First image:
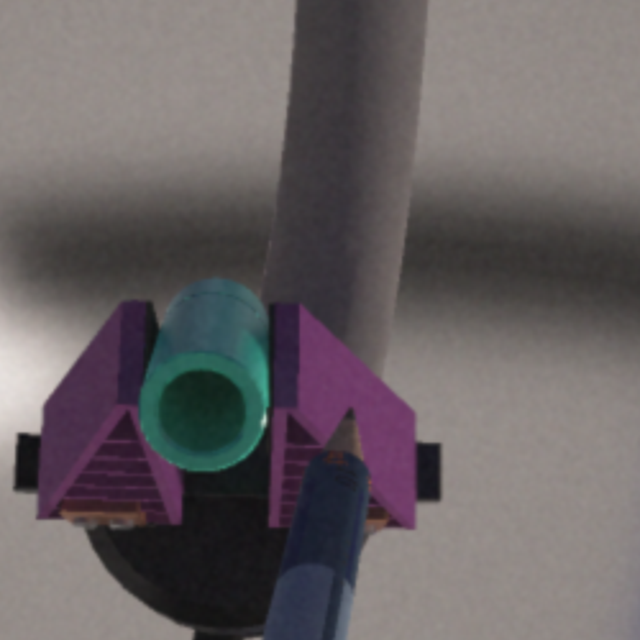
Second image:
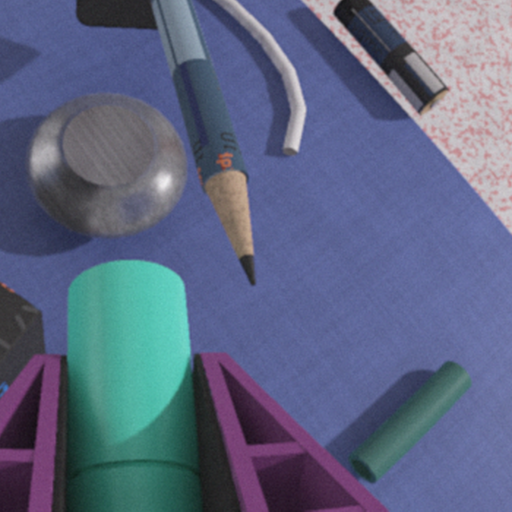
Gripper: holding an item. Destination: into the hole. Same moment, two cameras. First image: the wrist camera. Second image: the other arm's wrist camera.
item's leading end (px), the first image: [351, 410]
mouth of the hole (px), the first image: [201, 412]
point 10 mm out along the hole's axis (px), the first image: [197, 438]
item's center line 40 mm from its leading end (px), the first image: [319, 569]
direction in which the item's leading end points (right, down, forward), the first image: [0.20, -0.39, 0.90]
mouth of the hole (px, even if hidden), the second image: [126, 291]
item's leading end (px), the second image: [253, 284]
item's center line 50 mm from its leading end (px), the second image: [187, 56]
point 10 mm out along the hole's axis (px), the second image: [124, 239]
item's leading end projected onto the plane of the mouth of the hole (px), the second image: [254, 292]
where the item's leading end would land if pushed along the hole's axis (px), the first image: [350, 406]
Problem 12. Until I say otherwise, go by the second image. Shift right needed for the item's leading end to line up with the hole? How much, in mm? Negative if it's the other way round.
-19.9
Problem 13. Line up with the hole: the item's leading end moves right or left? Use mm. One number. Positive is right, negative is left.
-19.9
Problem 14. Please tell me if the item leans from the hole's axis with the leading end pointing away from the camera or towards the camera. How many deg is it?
away, 7°
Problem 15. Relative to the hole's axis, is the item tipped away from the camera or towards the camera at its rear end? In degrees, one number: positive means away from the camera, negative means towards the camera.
-7
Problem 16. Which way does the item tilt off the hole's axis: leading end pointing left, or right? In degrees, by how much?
right, 6°
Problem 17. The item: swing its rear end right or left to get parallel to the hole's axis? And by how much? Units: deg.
right, 6°
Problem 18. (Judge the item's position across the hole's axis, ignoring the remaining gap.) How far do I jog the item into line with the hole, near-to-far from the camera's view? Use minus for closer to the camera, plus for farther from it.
-4.6 mm
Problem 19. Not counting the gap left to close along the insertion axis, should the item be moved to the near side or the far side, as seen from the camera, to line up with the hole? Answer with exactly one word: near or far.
near
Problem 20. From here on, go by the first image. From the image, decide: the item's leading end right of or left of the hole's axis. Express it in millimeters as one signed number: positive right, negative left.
20.4
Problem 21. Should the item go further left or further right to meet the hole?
left
